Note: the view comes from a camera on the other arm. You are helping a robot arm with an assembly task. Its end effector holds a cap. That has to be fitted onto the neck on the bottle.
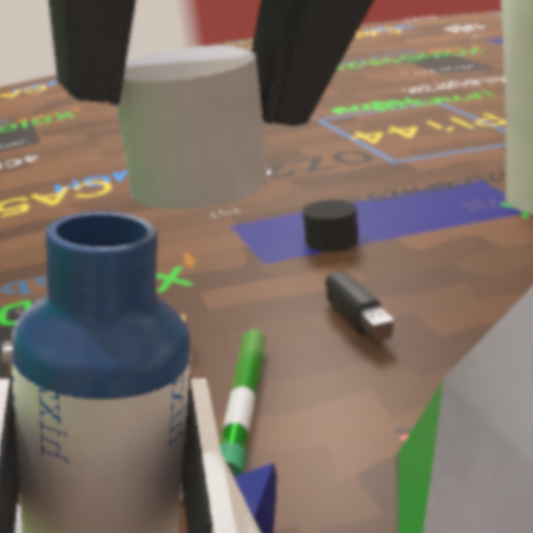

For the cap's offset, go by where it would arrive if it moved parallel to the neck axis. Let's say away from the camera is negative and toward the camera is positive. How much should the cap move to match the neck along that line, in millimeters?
+4.3 mm

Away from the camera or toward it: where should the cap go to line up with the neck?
Toward it

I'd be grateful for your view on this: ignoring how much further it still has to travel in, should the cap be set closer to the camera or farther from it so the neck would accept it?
closer

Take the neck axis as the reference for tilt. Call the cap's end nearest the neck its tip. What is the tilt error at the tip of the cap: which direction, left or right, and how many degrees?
Right, 10°

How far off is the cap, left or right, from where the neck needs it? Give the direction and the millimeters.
14.2 mm right

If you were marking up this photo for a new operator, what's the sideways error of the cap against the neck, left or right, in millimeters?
Right, 14.2 mm

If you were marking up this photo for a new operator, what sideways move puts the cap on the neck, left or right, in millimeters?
Left, 14.2 mm

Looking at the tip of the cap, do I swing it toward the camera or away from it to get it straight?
Toward

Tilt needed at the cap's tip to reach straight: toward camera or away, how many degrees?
Toward, 2°
